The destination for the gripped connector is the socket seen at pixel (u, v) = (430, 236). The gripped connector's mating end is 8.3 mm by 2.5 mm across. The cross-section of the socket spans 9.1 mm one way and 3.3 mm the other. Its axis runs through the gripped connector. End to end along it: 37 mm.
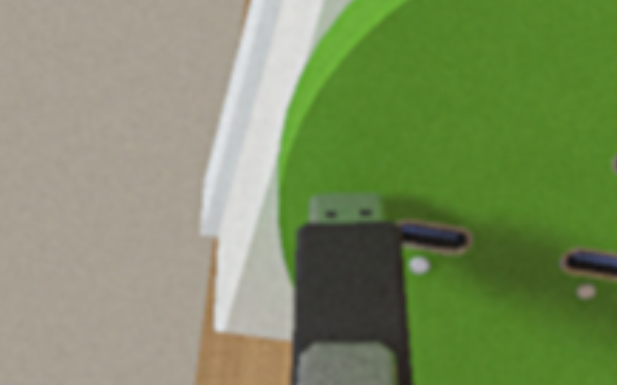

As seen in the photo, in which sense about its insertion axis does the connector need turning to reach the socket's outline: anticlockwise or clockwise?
clockwise
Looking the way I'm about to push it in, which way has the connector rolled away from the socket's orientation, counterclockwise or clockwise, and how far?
Counterclockwise, 16°.
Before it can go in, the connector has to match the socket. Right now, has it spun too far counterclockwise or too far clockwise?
counterclockwise
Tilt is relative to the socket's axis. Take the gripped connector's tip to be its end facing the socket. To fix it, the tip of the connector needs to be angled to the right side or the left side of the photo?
It needs to be angled to the left side.
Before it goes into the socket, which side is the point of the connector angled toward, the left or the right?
It's angled toward the right.
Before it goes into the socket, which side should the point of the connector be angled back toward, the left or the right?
It should be angled back toward the left.
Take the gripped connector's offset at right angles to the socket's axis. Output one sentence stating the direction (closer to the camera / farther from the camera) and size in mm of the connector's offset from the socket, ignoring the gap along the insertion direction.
The connector is 9 mm closer to the camera.
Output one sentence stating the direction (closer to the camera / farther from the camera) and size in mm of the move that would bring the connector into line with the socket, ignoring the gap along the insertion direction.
Move it 9 mm farther from the camera.
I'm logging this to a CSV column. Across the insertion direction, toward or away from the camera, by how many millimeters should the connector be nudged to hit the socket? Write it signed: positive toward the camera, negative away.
-9
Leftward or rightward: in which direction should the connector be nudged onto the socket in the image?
Rightward
